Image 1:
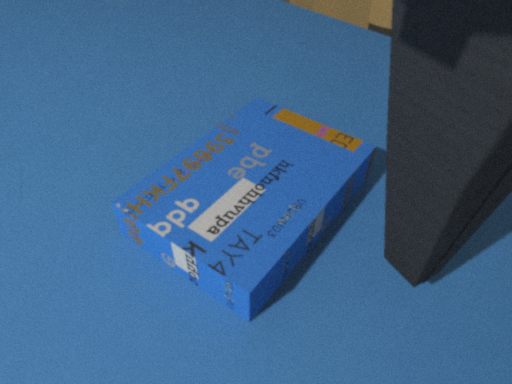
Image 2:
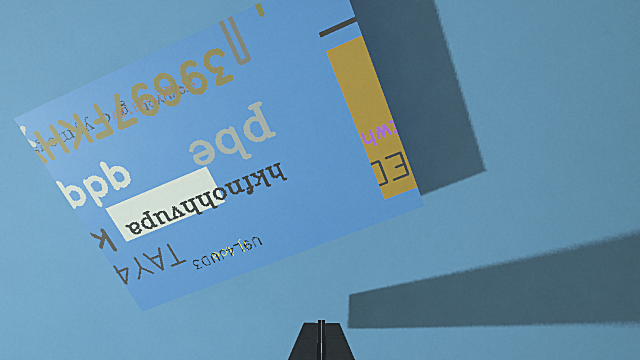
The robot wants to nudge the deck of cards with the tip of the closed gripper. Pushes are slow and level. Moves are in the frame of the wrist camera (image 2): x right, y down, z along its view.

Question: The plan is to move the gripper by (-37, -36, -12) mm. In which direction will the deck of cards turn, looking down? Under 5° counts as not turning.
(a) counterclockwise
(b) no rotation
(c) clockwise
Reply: c

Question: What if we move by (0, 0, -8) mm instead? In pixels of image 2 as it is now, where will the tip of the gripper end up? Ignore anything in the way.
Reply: (321, 345)
